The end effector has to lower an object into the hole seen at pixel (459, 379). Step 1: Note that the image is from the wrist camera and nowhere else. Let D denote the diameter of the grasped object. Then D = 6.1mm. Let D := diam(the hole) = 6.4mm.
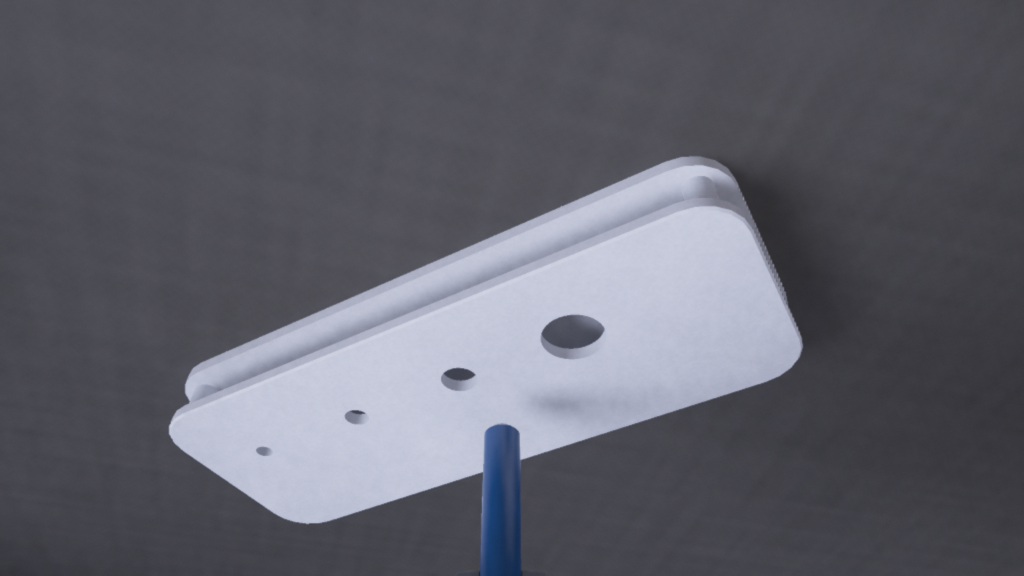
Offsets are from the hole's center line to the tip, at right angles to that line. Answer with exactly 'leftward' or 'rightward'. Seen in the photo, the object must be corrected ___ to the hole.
leftward
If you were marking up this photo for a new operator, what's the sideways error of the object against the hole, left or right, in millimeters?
Right, 7.7 mm
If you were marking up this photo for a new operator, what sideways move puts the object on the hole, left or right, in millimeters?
Left, 7.7 mm
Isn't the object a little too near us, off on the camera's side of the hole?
No
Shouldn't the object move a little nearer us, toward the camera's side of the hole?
Yes
